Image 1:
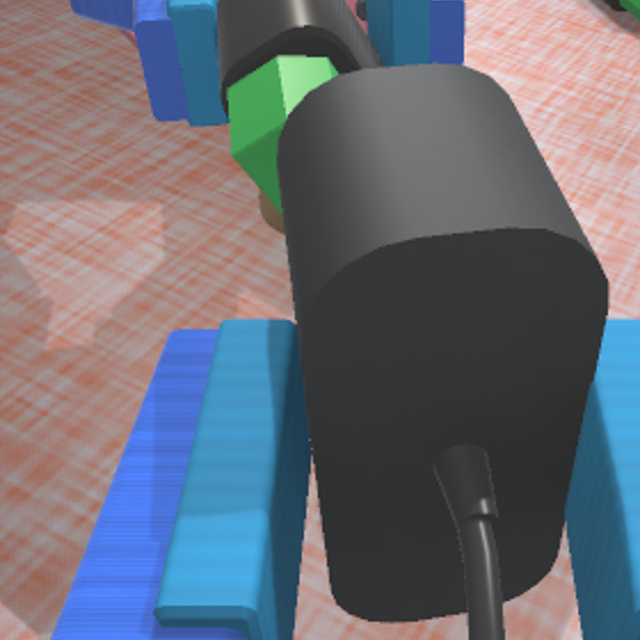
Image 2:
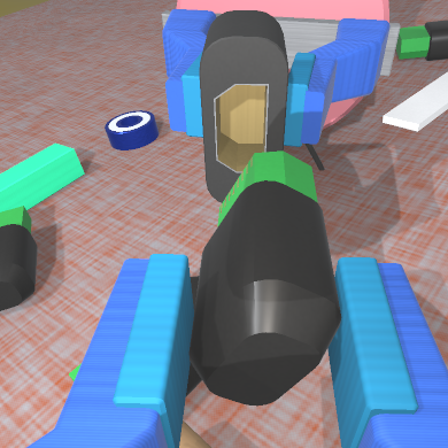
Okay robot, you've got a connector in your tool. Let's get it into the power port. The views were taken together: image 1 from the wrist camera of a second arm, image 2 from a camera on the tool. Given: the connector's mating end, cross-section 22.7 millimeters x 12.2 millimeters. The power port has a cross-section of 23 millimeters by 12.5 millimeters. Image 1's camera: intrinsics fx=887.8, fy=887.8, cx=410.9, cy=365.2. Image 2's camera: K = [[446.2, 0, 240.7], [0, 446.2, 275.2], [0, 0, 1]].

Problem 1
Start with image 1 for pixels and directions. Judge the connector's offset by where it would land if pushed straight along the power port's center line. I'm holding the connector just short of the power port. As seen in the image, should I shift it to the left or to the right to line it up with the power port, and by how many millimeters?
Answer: To the right, 5.4 mm
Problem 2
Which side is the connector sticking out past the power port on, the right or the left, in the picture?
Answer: left
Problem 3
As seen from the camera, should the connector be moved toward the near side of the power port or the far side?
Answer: near
